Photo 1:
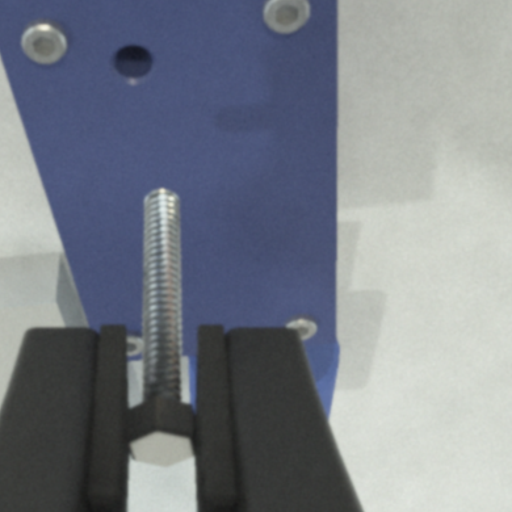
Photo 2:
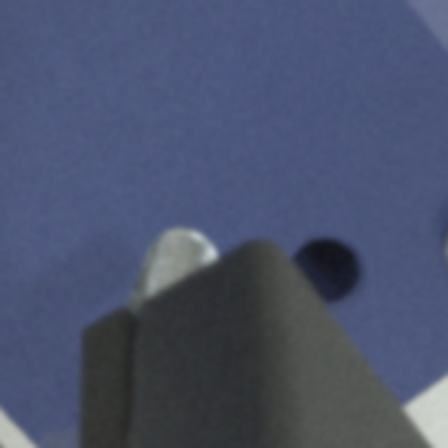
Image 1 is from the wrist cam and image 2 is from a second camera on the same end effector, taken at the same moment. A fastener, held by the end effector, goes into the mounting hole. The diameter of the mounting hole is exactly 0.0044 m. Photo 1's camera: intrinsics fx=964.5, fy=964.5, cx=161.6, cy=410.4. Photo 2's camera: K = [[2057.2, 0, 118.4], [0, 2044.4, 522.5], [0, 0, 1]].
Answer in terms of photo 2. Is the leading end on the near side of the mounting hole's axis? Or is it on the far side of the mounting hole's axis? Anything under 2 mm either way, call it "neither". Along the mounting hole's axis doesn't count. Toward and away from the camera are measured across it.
near side
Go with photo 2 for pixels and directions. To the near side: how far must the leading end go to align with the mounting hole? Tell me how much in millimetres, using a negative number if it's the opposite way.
-4
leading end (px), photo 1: (162, 200)
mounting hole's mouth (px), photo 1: (133, 64)
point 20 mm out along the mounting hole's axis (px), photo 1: (129, 189)
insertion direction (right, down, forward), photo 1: [0.00, -0.83, 0.56]
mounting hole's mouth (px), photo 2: (324, 273)
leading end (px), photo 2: (182, 260)
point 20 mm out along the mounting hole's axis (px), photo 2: (300, 405)
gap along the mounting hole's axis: 13 mm
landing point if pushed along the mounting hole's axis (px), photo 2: (208, 188)
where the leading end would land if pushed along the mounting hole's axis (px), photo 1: (162, 125)
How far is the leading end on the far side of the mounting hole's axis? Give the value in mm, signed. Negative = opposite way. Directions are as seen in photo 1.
+8
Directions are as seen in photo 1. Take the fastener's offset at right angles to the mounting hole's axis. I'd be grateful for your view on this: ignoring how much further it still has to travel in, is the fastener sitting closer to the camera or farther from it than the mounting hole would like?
farther
